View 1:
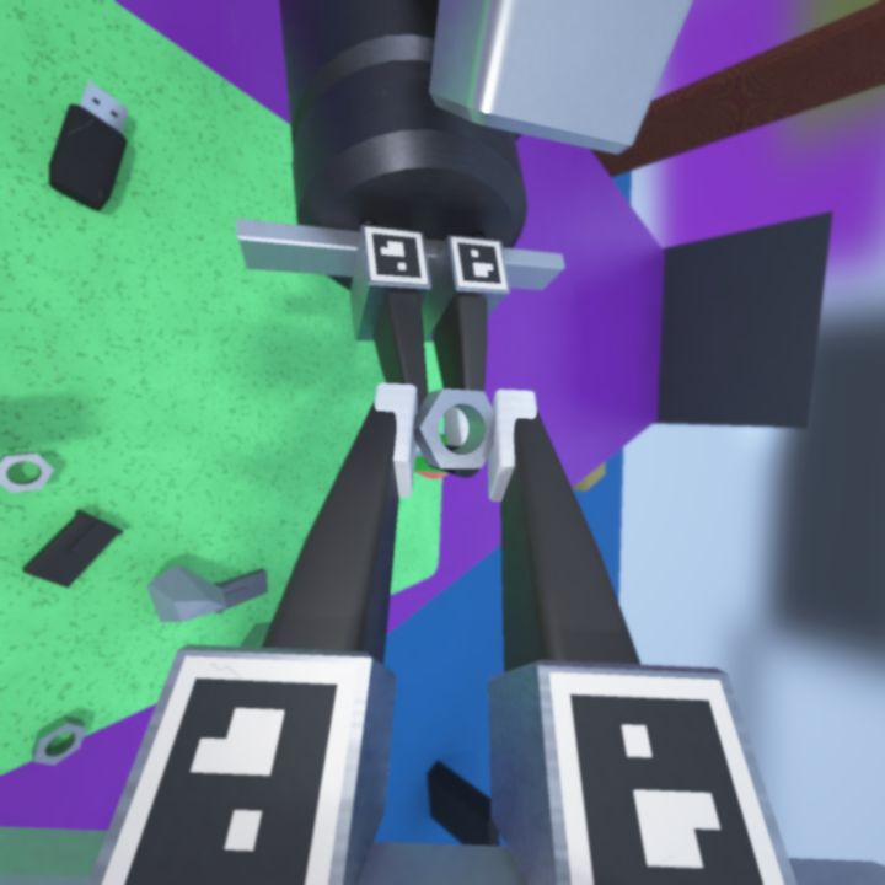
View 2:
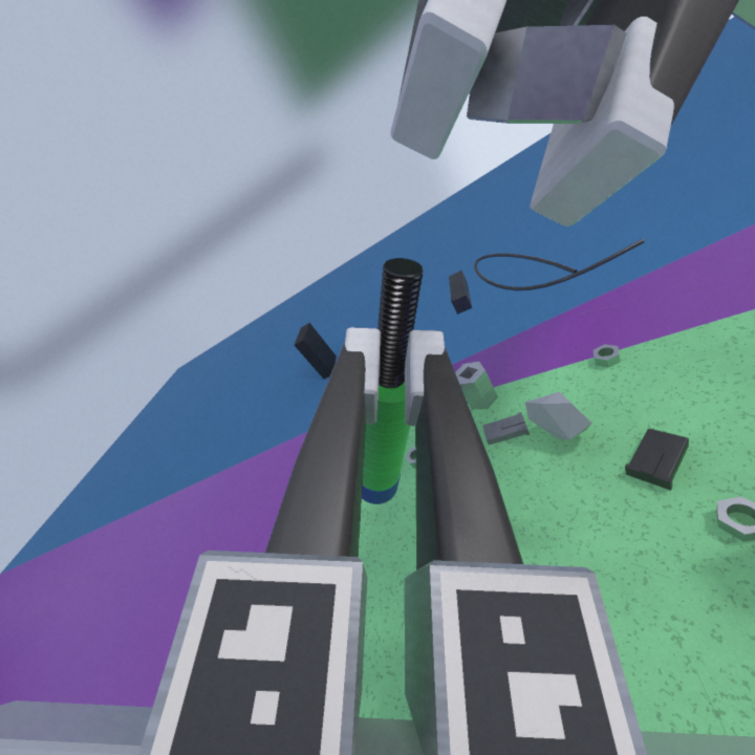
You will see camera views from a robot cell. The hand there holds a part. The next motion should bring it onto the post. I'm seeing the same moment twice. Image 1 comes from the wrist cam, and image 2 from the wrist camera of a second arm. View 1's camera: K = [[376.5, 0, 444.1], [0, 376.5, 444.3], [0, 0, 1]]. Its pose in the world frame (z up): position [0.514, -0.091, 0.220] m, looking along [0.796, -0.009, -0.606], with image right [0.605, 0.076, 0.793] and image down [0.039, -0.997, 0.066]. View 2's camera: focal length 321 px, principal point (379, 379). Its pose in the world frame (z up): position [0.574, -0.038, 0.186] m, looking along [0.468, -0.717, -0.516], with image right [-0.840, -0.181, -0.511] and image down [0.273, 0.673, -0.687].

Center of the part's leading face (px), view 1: (447, 428)
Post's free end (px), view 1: (467, 462)
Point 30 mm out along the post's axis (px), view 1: (528, 476)
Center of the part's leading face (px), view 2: (530, 119)
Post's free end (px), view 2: (403, 266)
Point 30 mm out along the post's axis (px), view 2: (432, 29)
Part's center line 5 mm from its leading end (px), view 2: (544, 59)
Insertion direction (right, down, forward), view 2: [-0.07, 0.72, 0.69]
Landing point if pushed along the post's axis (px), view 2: (475, 295)
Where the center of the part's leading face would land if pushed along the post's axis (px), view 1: (417, 429)
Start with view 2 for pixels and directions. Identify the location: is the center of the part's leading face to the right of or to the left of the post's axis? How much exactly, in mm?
Right, 13.5 mm
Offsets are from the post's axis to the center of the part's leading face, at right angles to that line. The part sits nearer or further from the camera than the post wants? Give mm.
Nearer, 6.7 mm.
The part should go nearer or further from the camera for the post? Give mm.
Further, 6.7 mm.
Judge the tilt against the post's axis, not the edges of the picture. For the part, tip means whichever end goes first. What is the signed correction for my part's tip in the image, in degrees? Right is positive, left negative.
-4°
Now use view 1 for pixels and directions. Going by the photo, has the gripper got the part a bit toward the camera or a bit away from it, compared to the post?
A bit toward the camera, 13.5 mm.
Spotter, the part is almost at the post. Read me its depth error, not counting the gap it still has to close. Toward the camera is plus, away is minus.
+13.5 mm
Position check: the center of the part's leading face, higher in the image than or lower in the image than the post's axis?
Higher
